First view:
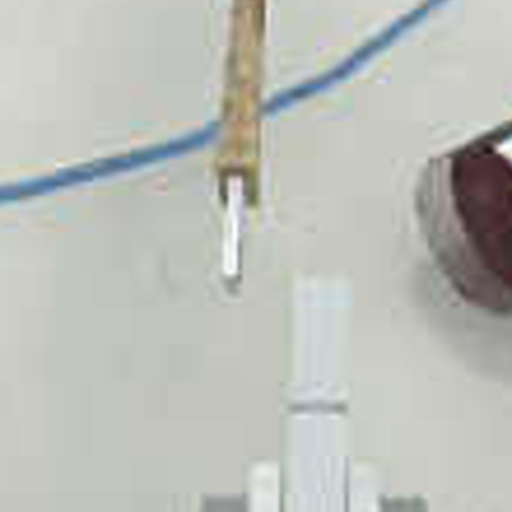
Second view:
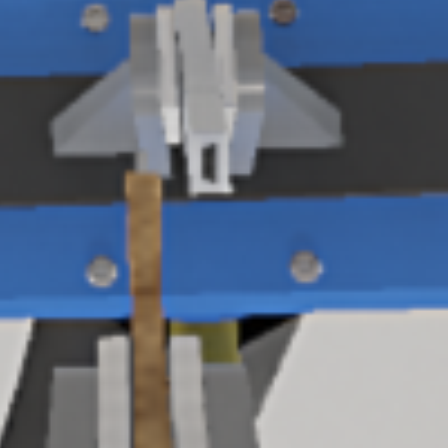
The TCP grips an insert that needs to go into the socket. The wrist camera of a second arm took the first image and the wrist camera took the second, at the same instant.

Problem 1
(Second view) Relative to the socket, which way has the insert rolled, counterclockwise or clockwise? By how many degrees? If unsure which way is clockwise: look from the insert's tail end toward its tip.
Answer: Hard to tell from this view: somewhere between 25° clockwise and 5° counterclockwise. A closer look or another angle would help.
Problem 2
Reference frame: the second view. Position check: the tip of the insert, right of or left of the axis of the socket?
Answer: Left
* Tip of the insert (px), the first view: [231, 285]
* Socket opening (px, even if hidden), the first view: [321, 293]
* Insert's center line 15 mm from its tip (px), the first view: [242, 115]
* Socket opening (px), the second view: [210, 163]
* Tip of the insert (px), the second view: [142, 166]
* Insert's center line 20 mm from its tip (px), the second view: [146, 279]
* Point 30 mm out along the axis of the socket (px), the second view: [236, 348]
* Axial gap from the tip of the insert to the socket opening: 0.5 mm
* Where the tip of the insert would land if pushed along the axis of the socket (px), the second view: [142, 164]
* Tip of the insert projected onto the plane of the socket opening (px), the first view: [230, 291]
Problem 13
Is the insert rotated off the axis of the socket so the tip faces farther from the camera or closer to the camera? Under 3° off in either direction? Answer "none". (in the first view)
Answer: none
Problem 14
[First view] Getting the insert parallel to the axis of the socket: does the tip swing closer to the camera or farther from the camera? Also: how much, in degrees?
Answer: 0°
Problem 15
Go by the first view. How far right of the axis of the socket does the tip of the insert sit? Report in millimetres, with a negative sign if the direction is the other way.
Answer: -7.1
